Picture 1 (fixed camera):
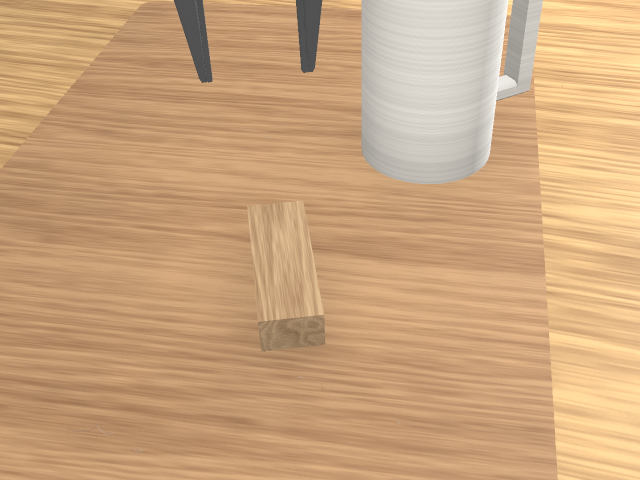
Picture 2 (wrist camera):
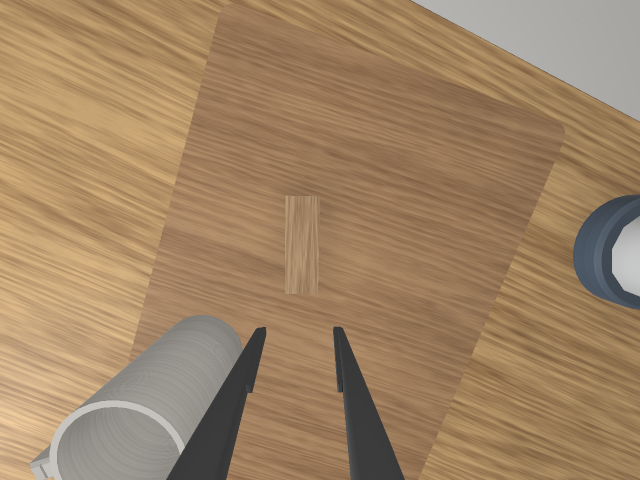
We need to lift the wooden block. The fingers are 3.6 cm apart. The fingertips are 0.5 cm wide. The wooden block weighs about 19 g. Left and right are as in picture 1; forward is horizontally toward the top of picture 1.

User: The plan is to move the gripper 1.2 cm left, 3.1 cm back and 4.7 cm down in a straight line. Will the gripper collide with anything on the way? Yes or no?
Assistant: No
